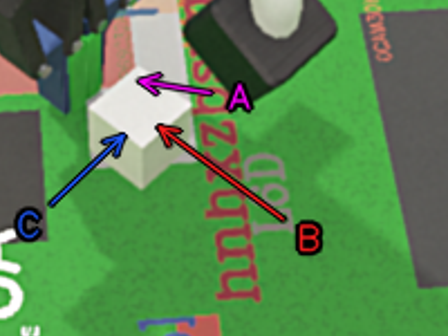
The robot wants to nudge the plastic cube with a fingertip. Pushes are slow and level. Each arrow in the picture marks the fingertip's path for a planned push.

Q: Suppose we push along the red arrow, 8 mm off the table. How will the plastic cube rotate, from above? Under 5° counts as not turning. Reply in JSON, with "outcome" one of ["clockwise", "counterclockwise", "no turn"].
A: {"outcome": "counterclockwise"}
